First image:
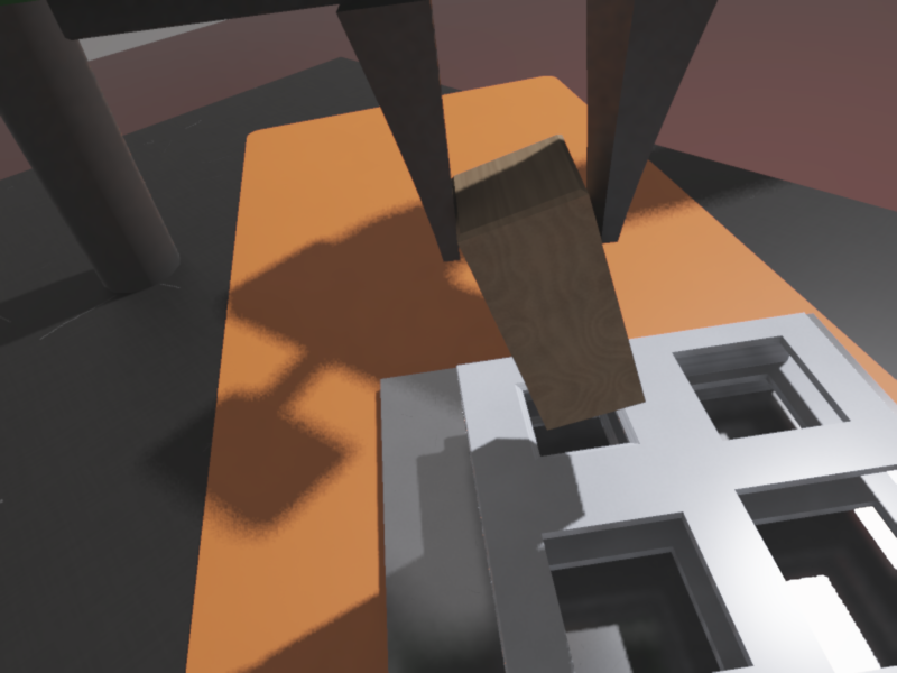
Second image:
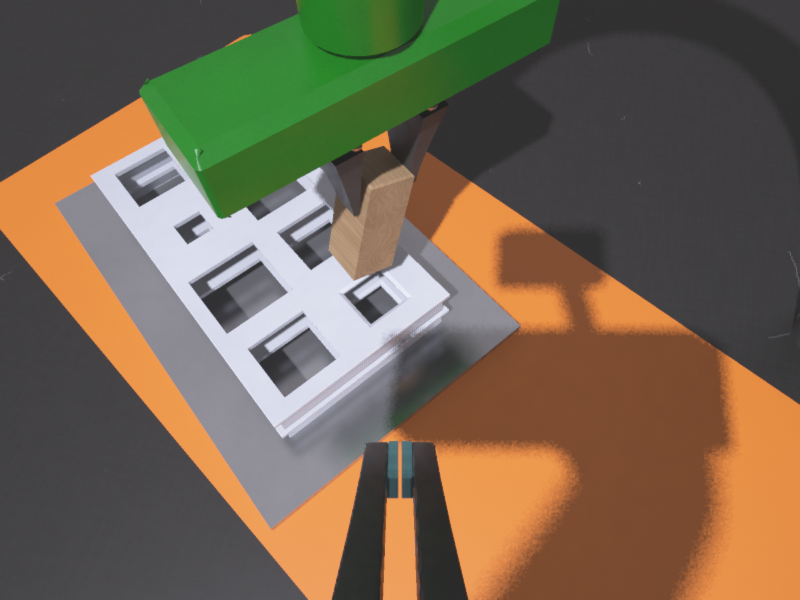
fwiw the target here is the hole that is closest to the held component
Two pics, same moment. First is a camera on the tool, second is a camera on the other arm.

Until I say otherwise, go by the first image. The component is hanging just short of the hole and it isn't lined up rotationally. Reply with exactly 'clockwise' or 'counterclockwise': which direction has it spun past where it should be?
clockwise

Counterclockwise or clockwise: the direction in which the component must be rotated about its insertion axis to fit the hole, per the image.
counterclockwise

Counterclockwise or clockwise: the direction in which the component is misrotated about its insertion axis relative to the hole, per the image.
clockwise

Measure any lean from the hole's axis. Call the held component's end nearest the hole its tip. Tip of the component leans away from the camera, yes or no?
Yes

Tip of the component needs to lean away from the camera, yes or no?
No

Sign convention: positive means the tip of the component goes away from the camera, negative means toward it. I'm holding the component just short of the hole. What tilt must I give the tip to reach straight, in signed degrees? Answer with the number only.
-5

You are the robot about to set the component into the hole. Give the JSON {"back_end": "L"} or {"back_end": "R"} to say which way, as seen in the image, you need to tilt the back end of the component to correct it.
{"back_end": "R"}

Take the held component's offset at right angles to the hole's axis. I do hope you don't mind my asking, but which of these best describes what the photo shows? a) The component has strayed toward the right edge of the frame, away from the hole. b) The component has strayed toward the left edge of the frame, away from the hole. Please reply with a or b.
a

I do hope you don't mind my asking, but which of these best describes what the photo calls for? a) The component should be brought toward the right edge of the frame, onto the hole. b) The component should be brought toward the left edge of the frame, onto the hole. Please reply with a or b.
b

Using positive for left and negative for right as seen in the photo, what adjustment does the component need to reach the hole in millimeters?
+3 mm

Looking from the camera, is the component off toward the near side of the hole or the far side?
Near side

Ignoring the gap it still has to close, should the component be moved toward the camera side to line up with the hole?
No
